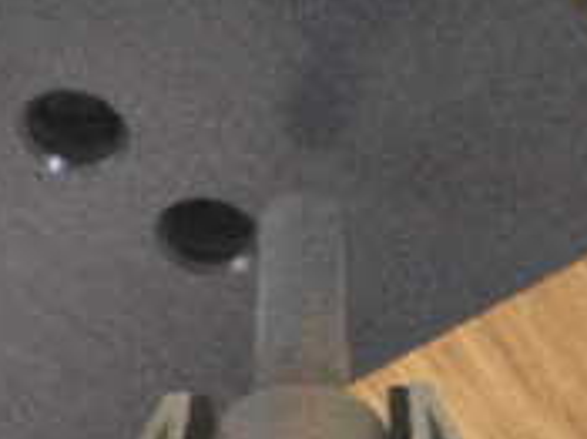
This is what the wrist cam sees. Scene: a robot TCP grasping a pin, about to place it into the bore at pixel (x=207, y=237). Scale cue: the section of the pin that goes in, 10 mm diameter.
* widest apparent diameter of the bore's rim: 95 px
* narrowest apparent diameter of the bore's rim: 66 px
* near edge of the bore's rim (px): [211, 203]
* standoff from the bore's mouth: 3 mm
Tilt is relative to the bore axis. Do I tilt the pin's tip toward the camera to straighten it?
Yes.
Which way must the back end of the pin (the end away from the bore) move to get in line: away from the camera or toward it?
Away from the camera
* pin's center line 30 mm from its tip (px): [300, 396]
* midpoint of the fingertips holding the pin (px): [300, 406]
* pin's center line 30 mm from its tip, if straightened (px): [280, 404]
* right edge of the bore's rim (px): [254, 244]
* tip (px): [301, 186]
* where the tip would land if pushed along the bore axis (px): [303, 168]
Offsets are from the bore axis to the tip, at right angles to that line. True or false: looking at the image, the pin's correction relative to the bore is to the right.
False
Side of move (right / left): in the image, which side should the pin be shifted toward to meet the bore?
Left
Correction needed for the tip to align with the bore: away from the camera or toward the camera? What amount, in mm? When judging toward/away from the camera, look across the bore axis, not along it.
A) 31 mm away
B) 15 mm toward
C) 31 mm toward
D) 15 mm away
D
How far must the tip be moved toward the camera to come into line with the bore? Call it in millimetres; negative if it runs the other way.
-15
